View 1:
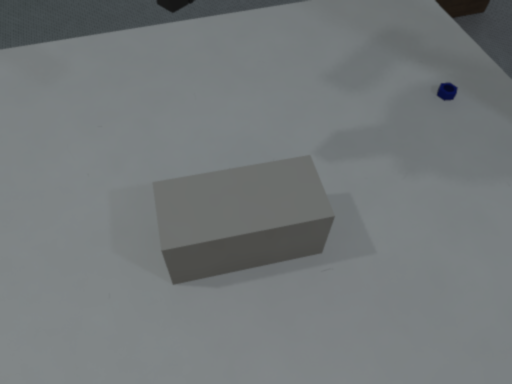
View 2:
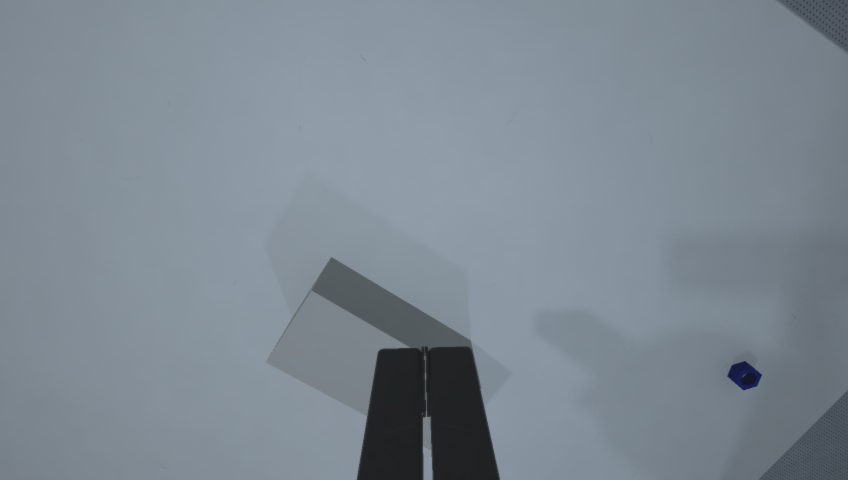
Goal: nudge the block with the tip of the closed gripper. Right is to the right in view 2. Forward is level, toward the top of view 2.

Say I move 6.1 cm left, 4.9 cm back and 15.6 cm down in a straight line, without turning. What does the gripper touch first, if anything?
The block
